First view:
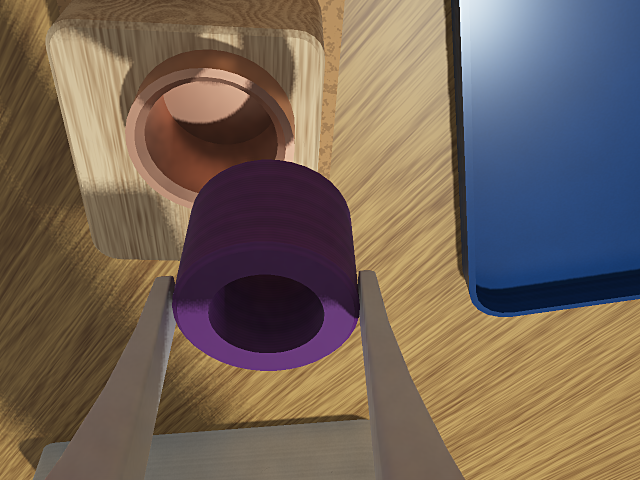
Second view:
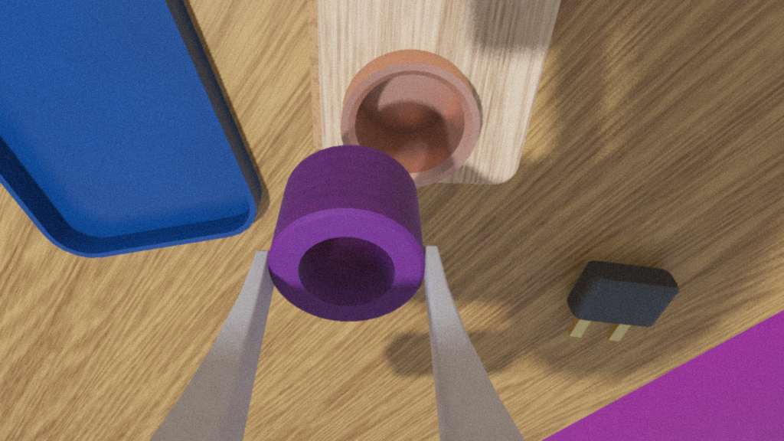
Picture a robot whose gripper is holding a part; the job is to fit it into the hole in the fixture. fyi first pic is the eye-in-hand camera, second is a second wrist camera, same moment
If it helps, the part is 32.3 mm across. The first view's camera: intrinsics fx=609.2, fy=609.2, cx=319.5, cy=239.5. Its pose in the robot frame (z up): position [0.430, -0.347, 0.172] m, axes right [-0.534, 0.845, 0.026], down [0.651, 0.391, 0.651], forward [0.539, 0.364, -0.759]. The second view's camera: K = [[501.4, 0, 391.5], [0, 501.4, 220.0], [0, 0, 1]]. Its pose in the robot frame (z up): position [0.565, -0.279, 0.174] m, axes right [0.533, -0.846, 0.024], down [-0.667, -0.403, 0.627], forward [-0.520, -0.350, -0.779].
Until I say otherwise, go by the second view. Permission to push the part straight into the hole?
No. Shift the part 16 mm right and 1 mm closer to the camera. Then guide it straight in.
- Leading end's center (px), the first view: (271, 227)
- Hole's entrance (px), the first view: (210, 146)
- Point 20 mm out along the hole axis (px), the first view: (200, 195)
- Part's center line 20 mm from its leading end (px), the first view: (267, 298)
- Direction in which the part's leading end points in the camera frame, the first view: [-0.03, -0.65, 0.76]
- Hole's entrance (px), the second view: (410, 130)
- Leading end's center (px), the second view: (351, 202)
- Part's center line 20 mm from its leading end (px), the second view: (347, 259)
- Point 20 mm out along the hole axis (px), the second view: (414, 167)
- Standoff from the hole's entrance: 33 mm
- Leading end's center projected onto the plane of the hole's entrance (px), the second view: (355, 135)
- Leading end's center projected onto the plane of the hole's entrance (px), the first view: (276, 140)
